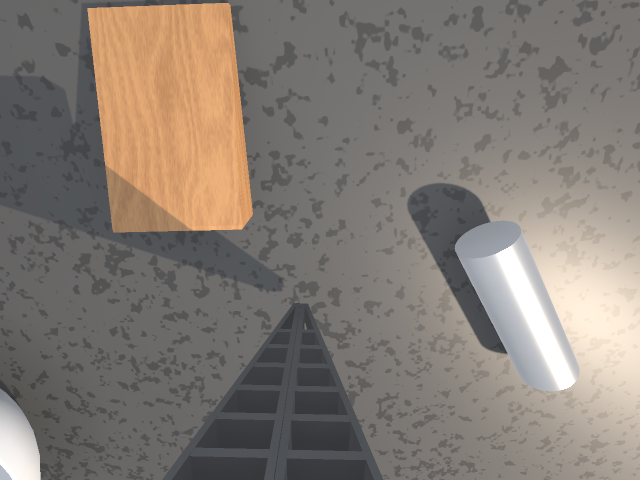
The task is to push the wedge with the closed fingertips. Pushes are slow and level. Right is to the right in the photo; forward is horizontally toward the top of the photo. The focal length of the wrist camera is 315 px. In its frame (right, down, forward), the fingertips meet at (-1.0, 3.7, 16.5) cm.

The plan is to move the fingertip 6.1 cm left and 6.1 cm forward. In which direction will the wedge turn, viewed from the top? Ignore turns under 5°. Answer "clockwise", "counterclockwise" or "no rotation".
clockwise
